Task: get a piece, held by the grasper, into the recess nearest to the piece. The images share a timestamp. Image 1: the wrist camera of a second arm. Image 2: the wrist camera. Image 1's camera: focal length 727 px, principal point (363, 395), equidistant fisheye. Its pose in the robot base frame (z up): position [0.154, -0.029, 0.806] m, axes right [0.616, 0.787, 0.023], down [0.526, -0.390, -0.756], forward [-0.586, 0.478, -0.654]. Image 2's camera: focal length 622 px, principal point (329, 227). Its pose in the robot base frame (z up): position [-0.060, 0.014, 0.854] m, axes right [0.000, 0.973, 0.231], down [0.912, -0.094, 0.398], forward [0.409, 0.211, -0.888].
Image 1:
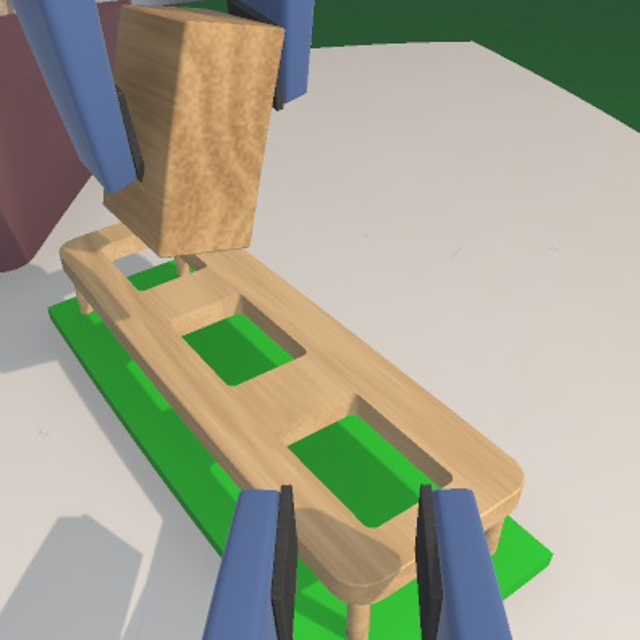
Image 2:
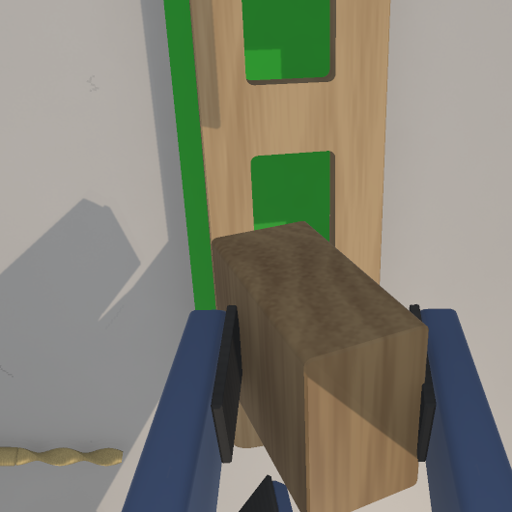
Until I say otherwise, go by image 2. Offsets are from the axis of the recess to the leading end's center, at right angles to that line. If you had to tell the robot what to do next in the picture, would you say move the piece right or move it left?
I'd say move it right.
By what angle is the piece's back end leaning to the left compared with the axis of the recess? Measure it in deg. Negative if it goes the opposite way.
-13
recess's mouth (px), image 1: (235, 336)
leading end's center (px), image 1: (172, 224)
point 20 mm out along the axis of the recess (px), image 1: (228, 273)
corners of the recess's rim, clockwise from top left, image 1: (166, 321), (239, 292), (309, 352), (230, 388)
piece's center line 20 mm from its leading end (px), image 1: (181, 141)
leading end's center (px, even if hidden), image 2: (263, 297)
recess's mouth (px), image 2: (294, 213)
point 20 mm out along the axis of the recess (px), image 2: (308, 242)
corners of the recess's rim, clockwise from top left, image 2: (250, 156), (335, 150), (334, 265), (256, 274)
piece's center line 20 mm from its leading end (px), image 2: (298, 342)
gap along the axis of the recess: 40 mm
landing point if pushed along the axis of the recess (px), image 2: (244, 228)
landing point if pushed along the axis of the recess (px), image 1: (192, 361)
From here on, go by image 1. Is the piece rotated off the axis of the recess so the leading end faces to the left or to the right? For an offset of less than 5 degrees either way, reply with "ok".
left
